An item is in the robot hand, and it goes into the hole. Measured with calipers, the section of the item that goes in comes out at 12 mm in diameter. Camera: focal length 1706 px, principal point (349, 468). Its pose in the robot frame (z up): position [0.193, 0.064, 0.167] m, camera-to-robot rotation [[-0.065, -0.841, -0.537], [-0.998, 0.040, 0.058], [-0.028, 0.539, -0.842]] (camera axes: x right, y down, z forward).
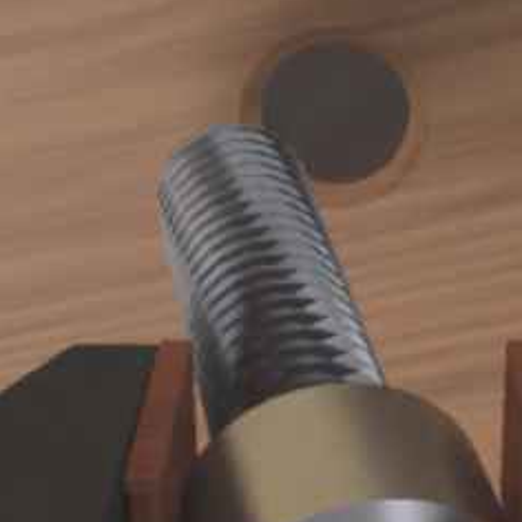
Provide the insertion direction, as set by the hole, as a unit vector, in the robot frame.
[0.00, 0.00, -1.00]
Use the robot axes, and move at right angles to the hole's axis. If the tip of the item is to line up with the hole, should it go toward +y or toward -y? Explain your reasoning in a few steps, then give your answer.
Move to the right ≈ 7.3 mm, along [-0.23, -0.97, 0.00]
Move away from the viewer ≈ -2.8 mm, along [-0.97, 0.23, 0.00]
y: 7.3 × -0.97 + -2.8 × 0.23 = -7.7 mm
Answer: -y
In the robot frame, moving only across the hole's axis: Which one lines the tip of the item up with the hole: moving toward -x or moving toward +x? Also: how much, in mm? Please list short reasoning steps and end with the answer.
Move to the right ≈ 7.3 mm, along [-0.23, -0.97, 0.00]
Move away from the viewer ≈ -2.8 mm, along [-0.97, 0.23, 0.00]
x: 7.3 × -0.23 + -2.8 × -0.97 = 1.0 mm
Answer: 1.0 mm +x
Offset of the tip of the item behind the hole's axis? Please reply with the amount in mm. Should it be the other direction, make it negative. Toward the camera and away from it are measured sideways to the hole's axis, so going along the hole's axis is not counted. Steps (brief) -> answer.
Tip at (230, 190), hole at (334, 121)
Gap along the axis ≈ 10.8 mm
Pushed straight in, it lands at (241, 137)
Its miss has a component of 31.7 px away from the viewer
Scale that way ≈ 11.46 px/mm
Offset = 31.7 / 11.46 = 2.8 mm
Answer: 2.8
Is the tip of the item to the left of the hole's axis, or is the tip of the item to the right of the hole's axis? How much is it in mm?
7.3 mm left
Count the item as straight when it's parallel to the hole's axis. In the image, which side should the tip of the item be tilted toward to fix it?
Right
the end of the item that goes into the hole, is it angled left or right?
left
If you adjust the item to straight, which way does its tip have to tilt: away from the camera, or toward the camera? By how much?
Away from the camera, 2 degrees
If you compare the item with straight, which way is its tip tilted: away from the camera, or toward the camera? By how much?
Toward the camera, 2 degrees
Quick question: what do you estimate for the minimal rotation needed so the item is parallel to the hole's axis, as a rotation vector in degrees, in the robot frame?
[-13, 5, 0]
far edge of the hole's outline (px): (322, 190)
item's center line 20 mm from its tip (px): (272, 325)
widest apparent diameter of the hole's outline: 151 px
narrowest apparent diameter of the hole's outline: 143 px
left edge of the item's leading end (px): (156, 185)
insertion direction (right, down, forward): [0.03, -0.54, 0.84]
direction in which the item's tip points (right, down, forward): [-0.20, -0.59, 0.78]
